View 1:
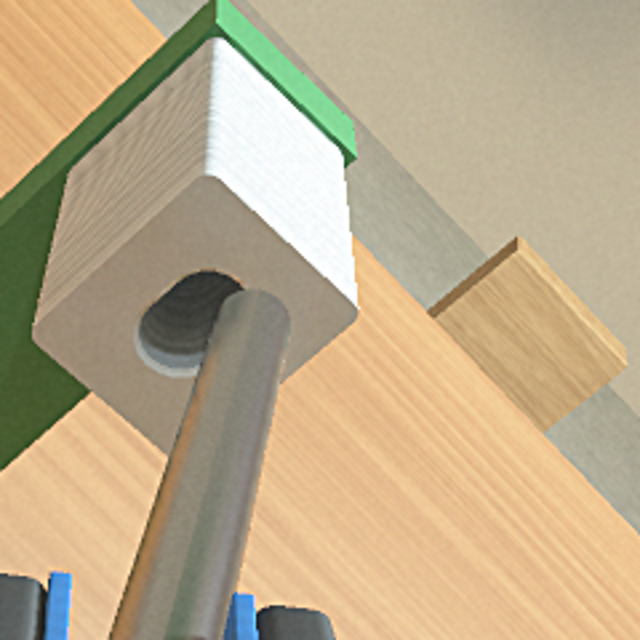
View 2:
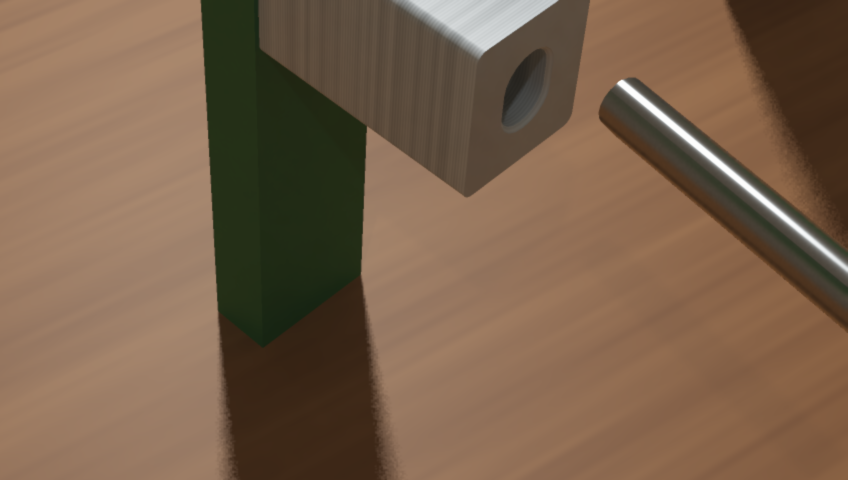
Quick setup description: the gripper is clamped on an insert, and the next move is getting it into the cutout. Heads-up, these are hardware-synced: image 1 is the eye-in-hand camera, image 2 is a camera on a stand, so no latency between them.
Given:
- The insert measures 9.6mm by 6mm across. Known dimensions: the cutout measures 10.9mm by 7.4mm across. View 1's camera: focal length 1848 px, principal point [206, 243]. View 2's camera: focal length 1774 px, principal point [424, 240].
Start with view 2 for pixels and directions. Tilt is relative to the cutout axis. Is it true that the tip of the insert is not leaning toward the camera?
Yes
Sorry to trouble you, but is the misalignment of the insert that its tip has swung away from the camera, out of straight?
Yes
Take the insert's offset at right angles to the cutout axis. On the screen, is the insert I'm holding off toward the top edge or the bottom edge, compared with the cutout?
top
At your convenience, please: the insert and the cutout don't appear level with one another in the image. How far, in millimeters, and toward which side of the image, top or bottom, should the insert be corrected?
Toward the bottom, 4.5 mm
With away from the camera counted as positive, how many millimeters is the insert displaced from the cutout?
-5.7 mm
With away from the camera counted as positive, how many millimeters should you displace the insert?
5.7 mm
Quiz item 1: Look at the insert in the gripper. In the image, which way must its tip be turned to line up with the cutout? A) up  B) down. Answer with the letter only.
B
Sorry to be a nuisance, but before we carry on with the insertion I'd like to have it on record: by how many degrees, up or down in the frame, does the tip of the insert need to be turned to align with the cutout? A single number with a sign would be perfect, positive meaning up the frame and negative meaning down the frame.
-5°
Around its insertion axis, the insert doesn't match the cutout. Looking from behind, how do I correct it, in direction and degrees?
Clockwise by 36°
